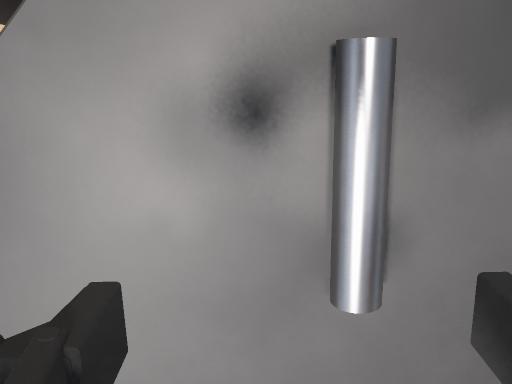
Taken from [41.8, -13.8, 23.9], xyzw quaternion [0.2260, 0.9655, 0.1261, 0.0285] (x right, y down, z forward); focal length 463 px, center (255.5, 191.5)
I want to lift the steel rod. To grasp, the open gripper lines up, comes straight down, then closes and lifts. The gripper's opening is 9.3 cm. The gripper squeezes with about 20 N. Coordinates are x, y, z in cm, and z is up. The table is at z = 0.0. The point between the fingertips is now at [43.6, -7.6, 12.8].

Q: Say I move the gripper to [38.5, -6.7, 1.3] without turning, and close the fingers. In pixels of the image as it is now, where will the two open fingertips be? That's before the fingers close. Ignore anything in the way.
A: [284, 172] and [470, 167]

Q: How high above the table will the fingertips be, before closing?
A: 1.3 cm

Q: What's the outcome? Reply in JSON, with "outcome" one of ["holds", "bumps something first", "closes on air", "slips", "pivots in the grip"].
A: {"outcome": "holds"}
